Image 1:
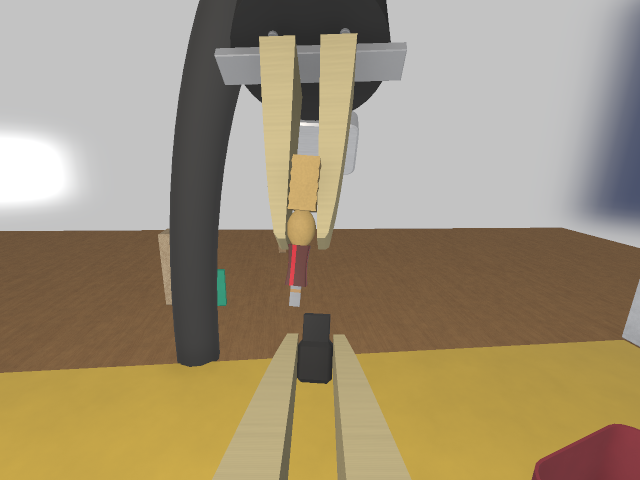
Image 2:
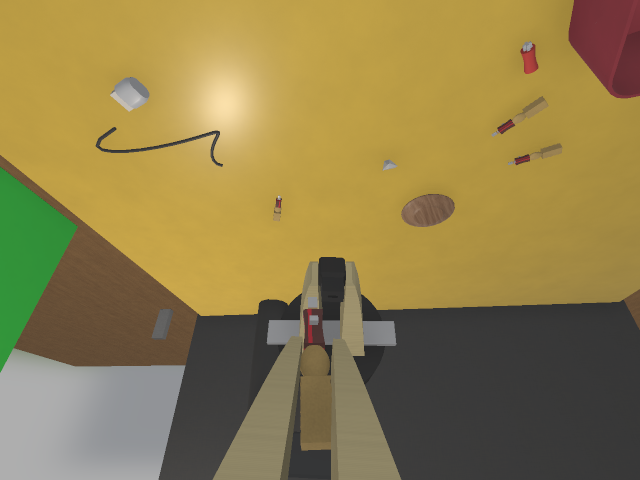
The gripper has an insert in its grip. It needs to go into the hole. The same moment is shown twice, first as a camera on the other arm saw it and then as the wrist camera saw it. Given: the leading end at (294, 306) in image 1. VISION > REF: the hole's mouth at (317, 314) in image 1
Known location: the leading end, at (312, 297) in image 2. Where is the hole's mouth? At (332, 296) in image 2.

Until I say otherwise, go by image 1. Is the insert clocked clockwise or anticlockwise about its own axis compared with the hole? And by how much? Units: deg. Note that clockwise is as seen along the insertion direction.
Hard to tell from this view: somewhere between 5° clockwise and 31° anticlockwise. A closer look or another angle would help.
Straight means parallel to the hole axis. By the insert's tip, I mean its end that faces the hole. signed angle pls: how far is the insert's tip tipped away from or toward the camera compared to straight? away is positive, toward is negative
+7°
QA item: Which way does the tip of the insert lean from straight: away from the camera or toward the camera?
The tip leans 7° away from the camera.
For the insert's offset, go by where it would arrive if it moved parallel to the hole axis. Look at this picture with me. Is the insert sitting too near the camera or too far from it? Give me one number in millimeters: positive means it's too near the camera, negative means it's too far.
-2.4 mm
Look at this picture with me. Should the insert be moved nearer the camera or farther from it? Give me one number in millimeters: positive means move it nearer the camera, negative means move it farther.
+2.4 mm
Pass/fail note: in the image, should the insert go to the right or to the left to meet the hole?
To the right
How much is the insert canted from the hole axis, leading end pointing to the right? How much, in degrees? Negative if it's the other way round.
-2
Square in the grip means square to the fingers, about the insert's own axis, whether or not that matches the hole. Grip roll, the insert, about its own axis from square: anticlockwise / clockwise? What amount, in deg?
Can't tell exactly from this view: somewhere between 29° clockwise and 7° anticlockwise. I'd look again from closer, or from another side.
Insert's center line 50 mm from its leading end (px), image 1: (305, 175)
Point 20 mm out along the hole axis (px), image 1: (319, 261)
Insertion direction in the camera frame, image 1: [-0.05, 1.00, -0.09]
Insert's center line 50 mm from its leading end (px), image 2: (316, 422)
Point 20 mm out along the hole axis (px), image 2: (334, 333)
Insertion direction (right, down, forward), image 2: [0.00, -0.59, 0.81]
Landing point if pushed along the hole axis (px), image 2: (312, 293)
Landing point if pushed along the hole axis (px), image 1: (293, 312)
